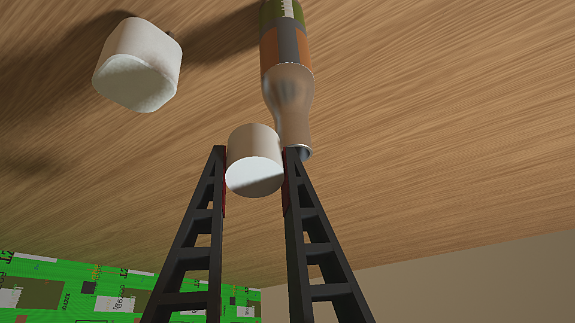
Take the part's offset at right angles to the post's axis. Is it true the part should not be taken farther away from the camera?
No
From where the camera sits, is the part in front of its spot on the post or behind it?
in front
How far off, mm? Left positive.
18 mm
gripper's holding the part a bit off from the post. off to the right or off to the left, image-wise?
to the left
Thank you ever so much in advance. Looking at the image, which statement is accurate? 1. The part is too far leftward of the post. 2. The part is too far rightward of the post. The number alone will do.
1
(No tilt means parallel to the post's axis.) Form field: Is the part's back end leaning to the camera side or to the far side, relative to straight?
The back end leans 16° to the camera side.
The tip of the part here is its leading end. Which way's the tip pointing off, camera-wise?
Away from the camera.
